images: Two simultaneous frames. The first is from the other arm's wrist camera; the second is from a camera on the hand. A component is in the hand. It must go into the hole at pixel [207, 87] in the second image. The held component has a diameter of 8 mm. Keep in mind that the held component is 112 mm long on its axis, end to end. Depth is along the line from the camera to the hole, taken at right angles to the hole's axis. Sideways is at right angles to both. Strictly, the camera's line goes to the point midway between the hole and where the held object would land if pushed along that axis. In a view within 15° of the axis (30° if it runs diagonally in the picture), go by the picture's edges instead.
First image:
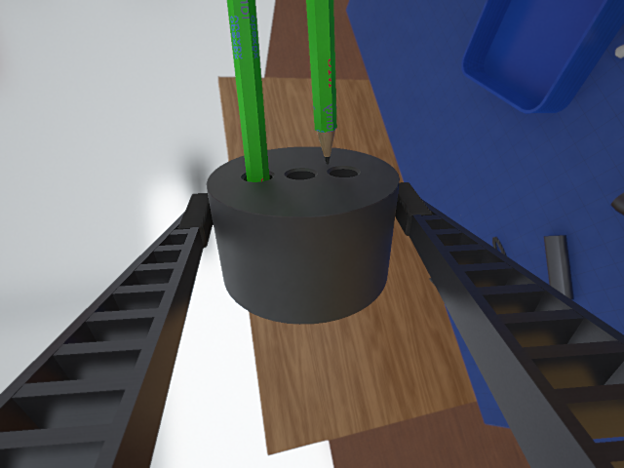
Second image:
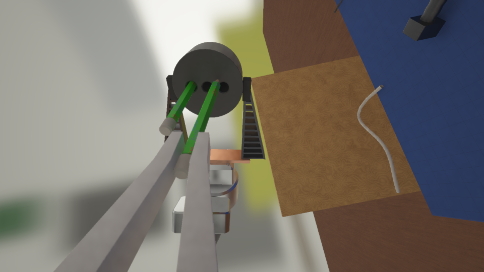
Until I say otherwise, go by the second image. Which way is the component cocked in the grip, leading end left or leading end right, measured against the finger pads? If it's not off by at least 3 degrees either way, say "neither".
Right
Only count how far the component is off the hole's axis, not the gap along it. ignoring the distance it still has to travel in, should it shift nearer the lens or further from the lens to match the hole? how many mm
further from the lens, 11 mm
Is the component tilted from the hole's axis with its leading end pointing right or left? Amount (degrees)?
Right, 2 degrees
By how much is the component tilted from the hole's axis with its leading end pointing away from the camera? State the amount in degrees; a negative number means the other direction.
-6
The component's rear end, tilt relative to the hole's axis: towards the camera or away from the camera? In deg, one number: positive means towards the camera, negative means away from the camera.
-6
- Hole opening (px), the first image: (301, 173)
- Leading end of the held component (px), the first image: (327, 164)
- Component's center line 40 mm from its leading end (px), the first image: (321, 42)
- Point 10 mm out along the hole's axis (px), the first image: (300, 145)
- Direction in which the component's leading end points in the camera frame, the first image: [0.09, 0.82, 0.57]
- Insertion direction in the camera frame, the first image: [0.03, 0.86, 0.50]
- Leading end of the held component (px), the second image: (218, 79)
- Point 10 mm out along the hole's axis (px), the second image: (206, 91)
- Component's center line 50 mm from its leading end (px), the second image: (207, 106)
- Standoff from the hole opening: 0 mm
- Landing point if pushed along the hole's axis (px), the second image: (218, 79)
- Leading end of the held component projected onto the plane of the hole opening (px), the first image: (327, 164)
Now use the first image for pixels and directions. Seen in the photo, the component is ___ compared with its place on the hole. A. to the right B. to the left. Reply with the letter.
A
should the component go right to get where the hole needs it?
no
